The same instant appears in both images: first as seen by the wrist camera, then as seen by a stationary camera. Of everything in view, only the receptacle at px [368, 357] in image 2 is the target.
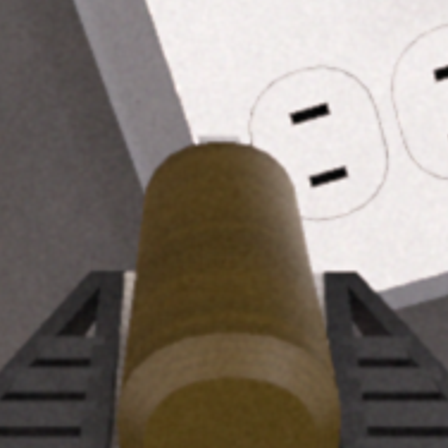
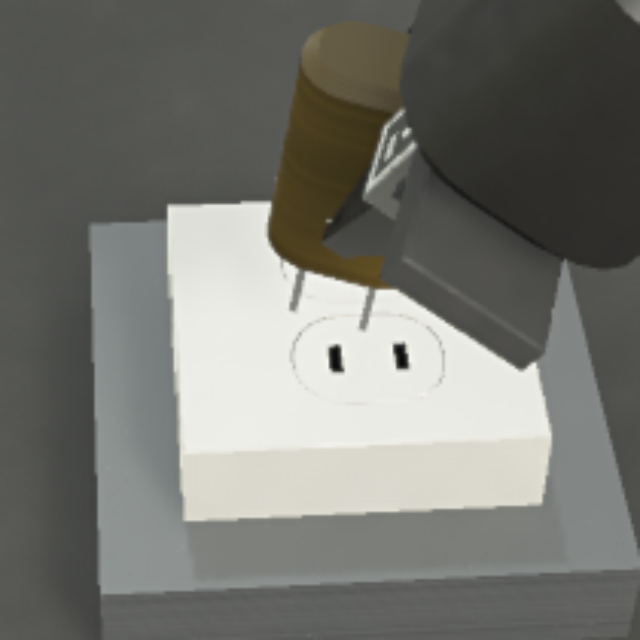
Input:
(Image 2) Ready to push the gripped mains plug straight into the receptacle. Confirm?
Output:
Not yet. Tilt the gripped mains plug's tail end 7° left, pivoting on its tip. Twist it 18° counterclockwise, as seen from its tail end. Shift the gripped mains plug 7.5 mm right and 17.4 mm to the far side. Then slide it straight in.
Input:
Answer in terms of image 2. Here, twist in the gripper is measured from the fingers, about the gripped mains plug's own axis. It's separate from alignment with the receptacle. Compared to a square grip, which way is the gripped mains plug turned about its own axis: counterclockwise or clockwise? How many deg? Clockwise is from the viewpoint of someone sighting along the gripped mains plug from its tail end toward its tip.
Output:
0°
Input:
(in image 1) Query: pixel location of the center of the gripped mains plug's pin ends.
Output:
[218, 177]
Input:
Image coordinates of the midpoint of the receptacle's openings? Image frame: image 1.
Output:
[319, 145]
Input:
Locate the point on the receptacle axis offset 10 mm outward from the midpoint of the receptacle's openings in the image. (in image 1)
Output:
[325, 163]
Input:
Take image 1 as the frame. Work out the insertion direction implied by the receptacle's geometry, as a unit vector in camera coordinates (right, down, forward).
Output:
[0.00, -0.31, 0.95]
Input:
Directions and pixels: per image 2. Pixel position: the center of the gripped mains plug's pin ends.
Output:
[330, 310]
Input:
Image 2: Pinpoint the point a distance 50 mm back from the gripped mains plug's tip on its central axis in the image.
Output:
[380, 99]
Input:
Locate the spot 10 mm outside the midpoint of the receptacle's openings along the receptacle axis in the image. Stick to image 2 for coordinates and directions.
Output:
[370, 321]
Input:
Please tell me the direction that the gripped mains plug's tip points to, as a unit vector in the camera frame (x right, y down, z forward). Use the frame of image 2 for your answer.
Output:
[-0.13, 0.72, 0.69]
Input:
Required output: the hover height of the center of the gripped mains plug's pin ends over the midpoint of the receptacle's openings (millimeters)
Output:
30.2 mm
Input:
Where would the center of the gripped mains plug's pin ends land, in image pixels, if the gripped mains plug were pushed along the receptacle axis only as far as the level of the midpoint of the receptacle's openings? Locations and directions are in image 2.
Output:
[324, 423]
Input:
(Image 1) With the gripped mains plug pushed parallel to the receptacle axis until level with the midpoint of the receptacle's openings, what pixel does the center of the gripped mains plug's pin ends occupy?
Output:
[219, 121]
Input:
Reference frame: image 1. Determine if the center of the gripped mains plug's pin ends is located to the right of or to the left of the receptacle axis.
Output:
Left
